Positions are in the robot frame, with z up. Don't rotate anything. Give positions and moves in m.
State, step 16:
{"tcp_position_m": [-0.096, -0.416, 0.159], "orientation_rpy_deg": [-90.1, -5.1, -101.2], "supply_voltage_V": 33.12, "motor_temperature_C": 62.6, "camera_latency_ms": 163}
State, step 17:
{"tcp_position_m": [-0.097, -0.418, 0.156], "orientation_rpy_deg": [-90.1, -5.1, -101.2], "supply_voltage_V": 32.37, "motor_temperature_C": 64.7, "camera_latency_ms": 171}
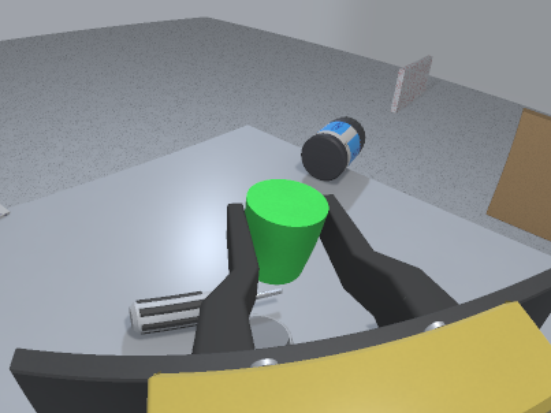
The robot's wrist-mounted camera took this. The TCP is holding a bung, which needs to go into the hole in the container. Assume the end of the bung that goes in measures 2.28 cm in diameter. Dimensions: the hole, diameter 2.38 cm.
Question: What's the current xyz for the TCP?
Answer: [-0.097, -0.418, 0.156]

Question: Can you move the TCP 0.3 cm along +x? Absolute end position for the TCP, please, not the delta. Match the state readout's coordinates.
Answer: [-0.094, -0.418, 0.156]

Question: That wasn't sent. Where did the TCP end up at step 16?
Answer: [-0.096, -0.416, 0.159]
